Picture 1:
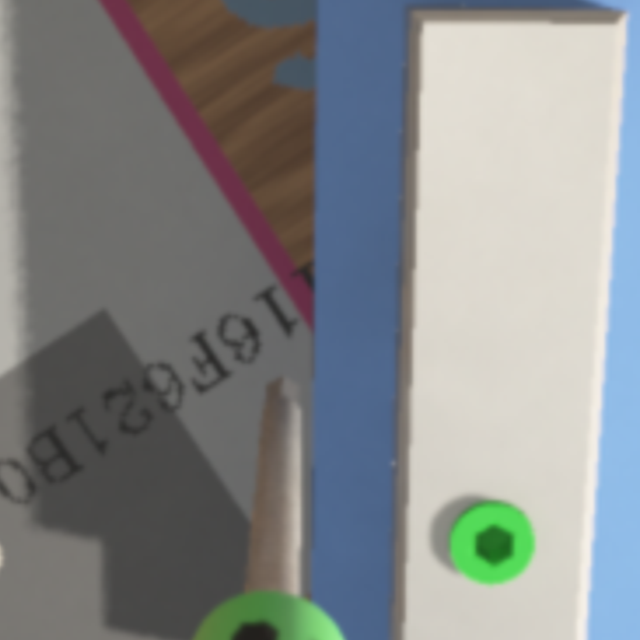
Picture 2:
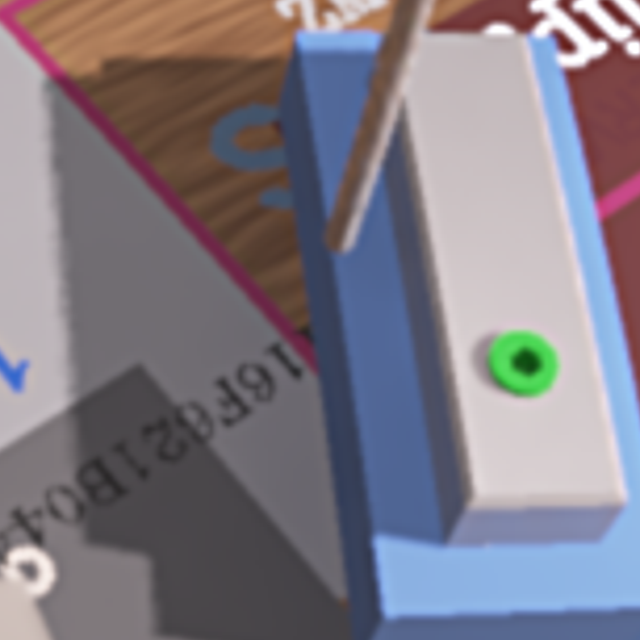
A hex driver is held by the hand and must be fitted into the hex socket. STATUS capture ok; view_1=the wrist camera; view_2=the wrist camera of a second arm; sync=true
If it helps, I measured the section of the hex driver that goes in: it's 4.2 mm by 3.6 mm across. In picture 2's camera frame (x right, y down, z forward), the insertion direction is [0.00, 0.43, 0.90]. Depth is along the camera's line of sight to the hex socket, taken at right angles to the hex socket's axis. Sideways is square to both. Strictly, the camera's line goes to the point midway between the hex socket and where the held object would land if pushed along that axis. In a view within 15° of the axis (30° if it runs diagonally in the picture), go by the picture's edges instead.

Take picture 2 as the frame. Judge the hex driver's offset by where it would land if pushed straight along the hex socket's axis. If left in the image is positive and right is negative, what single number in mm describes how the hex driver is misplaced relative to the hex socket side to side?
+30 mm

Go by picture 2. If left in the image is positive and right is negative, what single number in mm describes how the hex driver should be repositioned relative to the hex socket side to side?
-30 mm

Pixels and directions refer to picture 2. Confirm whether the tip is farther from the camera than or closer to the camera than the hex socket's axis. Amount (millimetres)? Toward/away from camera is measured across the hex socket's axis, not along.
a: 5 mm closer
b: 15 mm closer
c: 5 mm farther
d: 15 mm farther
c

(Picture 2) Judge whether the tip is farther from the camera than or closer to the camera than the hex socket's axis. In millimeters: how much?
farther, 5 mm
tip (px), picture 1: [282, 393]
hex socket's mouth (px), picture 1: [492, 545]
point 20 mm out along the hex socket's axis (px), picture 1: [511, 606]
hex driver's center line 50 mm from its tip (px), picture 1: [275, 535]
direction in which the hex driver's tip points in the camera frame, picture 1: [0.01, -0.35, 0.94]
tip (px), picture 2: [337, 242]
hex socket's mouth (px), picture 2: [525, 360]
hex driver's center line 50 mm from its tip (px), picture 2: [411, 11]
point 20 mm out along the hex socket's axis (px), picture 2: [564, 282]
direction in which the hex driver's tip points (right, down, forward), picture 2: [0.00, 0.43, 0.90]
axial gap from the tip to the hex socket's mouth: 2 mm
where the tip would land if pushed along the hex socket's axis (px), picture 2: [335, 248]
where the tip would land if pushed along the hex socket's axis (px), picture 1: [282, 390]

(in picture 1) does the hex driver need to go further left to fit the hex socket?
no

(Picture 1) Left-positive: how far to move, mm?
-21 mm
